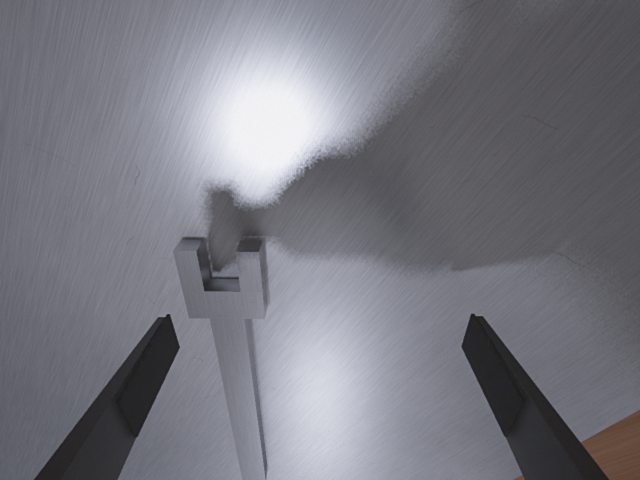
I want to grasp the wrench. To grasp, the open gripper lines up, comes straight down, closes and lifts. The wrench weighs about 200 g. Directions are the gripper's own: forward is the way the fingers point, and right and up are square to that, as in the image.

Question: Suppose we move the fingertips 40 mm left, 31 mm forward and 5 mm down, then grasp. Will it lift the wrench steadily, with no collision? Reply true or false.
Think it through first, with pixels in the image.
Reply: Open fingertips: [110, 285] and [336, 285]
Their height above the table: 6 mm
Way in: clear.
The fingers overlap it by 3 mm from their tips.
Width at the pads: 31 mm
Once gripped, the pads press on it head-on.
Weight: about 200 g
Center of mass: [240, 381], 61 mm horizontally from the middle of where it's gripped
The pads can hold that.
Answer: true

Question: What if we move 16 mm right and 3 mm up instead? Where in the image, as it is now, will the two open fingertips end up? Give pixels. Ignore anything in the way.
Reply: [224, 324] and [518, 323]

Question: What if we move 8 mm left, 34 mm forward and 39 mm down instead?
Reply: [205, 337] and [403, 337]

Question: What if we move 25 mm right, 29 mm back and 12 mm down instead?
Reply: [237, 445] and [592, 444]

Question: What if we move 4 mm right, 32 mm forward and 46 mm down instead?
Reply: [230, 352] and [426, 351]
